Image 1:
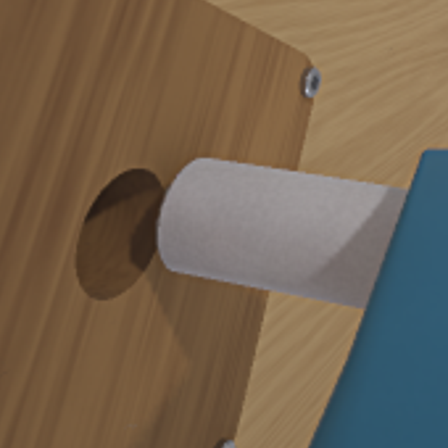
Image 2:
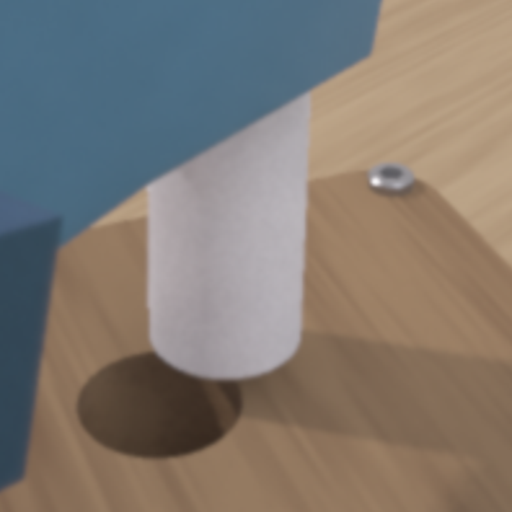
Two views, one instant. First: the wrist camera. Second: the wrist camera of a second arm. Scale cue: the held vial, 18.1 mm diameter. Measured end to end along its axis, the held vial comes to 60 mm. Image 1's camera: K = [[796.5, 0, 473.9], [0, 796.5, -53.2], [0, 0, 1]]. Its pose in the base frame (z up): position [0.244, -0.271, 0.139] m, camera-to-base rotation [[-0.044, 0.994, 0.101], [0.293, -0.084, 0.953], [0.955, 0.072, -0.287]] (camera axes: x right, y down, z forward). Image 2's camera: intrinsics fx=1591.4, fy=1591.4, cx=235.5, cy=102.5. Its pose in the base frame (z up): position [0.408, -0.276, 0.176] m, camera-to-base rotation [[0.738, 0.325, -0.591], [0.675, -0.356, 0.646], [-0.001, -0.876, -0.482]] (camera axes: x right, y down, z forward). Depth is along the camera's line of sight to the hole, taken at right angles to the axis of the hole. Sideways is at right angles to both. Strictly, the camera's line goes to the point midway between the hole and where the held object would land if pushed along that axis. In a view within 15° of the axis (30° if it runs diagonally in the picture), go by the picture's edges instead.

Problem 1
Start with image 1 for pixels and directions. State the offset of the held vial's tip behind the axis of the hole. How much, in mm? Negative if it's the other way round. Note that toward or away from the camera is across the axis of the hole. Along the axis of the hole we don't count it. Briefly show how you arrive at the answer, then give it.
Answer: Image 1: tip at (188, 212), hole at (123, 232)
Image 2: tip at (225, 338), hole at (159, 402)
Let g be the gap along the axis, d the offset away from image 1's camera, and s the offset downward in image 1
s ≈ -4.7 mm
In image 1 it looks 8.5 mm out along the axis: 0.81 g + 0.59 d + 0.01 s = 8.5
In image 2 it looks 8.0 mm across the axis (right is positive): 0.97 d + 0.25 s = 8.0
Solving: g = 3.7 mm, d = 9.5 mm
Answer: +9.5

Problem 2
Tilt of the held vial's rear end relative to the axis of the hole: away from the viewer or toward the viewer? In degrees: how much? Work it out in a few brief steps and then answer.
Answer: If it were straight, the held vial would be seen about 57° from end-on
It's seen about 58° from end-on
Its rear end leans 58 - 57 = 1° away from the viewer, so its tip points toward the viewer
Answer: Away, 1 deg

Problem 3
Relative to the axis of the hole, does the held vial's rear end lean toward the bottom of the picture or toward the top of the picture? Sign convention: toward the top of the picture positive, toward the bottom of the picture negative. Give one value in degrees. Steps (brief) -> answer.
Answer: Tip at (188, 212)
30 mm back along its center line: (355, 242)
If it were straight, that would be at (353, 245)
The difference has a component of 3.4 px toward the top of the picture
At about 6.93 px/mm, that's 3.4 / 6.93 = 0.5 mm
Its rear end leans asin(0.5 / 30) = 1° that way, so its tip points toward the bottom of the picture
Answer: +1

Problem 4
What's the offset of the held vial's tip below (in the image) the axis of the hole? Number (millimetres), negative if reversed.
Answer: -4.7
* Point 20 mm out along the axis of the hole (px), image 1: (236, 256)
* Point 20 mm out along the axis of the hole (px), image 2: (155, 261)
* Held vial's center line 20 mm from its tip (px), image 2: (227, 195)
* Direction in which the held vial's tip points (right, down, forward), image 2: [-0.02, 0.89, 0.46]
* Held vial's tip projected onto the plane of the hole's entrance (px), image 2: (225, 363)
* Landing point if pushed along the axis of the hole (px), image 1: (169, 209)
